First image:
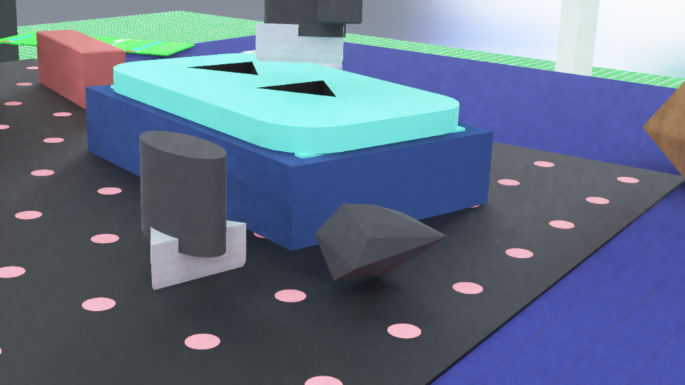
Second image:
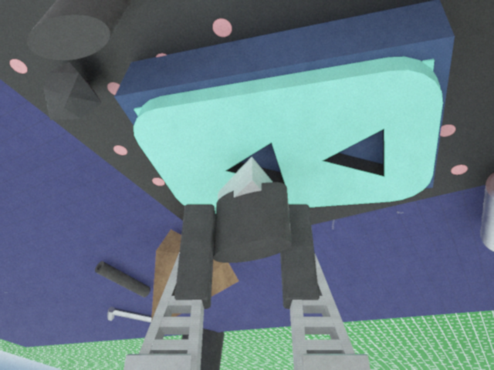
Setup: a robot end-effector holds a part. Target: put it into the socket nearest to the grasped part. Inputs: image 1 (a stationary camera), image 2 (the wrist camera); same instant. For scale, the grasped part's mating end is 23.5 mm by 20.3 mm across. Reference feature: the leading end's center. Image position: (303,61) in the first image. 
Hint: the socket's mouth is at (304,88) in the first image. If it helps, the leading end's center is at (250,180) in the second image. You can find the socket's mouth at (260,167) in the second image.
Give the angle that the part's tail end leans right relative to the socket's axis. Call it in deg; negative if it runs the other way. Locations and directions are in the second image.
6

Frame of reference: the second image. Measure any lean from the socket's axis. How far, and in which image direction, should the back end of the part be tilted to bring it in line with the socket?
6° to the left

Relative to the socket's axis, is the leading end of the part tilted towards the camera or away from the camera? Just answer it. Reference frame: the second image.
Towards

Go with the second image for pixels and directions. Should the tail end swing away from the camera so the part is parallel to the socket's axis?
No

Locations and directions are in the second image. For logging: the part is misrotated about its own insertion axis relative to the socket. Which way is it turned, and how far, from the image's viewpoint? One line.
counterclockwise 12 degrees

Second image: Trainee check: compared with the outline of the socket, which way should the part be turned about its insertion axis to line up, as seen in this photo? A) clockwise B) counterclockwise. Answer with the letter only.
A

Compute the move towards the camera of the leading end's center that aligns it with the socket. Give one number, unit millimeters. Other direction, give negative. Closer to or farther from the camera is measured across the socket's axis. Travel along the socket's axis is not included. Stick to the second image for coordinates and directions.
-1.5

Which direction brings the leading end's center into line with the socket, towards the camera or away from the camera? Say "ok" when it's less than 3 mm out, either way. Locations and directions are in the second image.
ok

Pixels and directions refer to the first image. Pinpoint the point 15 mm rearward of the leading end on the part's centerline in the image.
(304,5)

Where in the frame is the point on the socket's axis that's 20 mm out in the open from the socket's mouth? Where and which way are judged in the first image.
(306,15)

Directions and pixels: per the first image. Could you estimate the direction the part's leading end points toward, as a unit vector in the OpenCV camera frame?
[-0.03, 0.98, 0.18]

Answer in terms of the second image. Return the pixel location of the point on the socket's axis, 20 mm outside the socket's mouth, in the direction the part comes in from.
(255,211)

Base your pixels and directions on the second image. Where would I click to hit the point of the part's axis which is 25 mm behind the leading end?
(250,243)

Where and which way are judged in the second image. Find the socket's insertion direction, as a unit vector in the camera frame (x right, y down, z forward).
[0.11, -0.79, 0.61]

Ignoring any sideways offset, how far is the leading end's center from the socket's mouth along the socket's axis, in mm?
7.9 mm

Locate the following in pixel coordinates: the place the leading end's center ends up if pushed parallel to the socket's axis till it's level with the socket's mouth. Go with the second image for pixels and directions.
(252,163)

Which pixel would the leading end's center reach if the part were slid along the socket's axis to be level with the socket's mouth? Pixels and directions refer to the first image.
(302,90)

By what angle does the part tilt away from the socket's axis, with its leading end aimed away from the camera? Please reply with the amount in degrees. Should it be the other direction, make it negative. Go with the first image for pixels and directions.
-6
